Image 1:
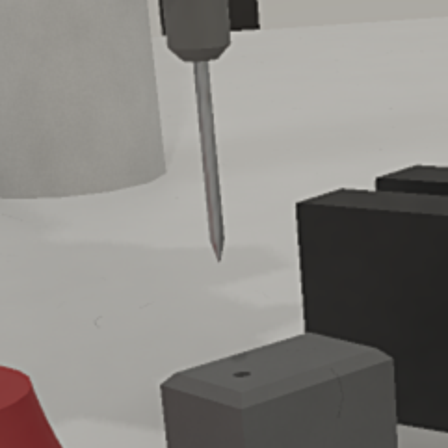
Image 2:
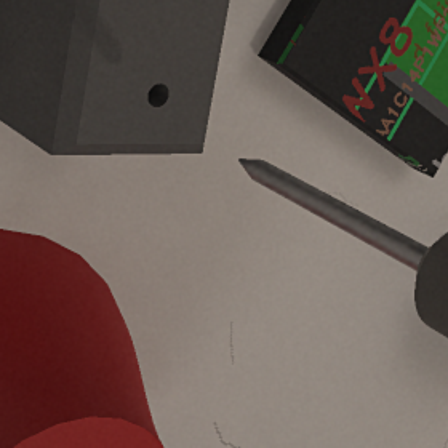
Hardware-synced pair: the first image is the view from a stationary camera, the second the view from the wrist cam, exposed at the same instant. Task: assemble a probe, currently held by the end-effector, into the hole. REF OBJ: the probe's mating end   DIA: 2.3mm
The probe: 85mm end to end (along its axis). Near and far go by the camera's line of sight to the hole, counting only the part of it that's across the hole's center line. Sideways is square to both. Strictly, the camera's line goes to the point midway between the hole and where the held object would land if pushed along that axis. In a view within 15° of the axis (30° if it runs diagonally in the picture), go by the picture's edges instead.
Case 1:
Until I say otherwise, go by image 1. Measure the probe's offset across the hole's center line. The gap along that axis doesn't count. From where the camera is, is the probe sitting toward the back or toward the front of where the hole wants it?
front
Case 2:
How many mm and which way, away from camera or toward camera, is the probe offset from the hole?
0.7 mm toward the camera.
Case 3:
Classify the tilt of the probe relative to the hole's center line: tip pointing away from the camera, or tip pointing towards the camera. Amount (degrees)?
0.0°
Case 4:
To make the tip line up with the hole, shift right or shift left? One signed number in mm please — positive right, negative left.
+1.9
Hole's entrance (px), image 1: (242, 374)
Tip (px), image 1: (219, 262)
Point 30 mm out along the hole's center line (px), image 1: (224, 183)
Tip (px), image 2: (239, 160)
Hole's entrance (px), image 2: (158, 95)
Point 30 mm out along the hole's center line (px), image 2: (317, 177)
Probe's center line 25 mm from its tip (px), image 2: (399, 247)
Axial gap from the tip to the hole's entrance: 18.2 mm
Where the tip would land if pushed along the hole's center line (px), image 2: (150, 111)
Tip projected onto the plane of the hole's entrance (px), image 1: (229, 376)
